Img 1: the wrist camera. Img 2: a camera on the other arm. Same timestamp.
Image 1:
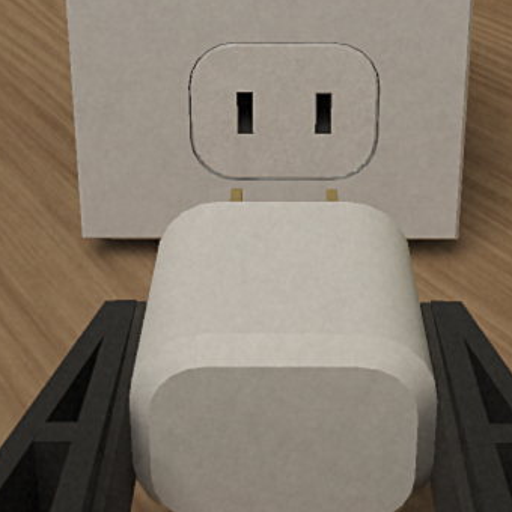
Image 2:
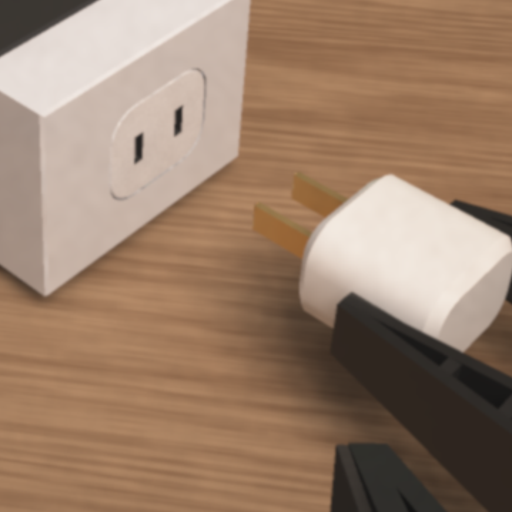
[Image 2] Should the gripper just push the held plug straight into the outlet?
Yes. It's lined up and straight, so slide it straight in.
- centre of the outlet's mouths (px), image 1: [284, 113]
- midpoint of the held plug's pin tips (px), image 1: [283, 207]
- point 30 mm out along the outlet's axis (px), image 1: [283, 208]
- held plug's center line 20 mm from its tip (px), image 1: [283, 295]
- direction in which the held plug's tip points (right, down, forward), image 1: [0.00, -0.34, 0.94]
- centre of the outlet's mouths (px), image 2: [158, 134]
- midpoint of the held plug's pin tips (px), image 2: [274, 199]
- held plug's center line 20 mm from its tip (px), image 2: [358, 247]
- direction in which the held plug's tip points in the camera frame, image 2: [-0.70, -0.41, 0.59]
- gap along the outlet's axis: 0.031 m
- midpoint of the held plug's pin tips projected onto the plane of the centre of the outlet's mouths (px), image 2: [158, 133]
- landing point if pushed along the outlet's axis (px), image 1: [284, 111]
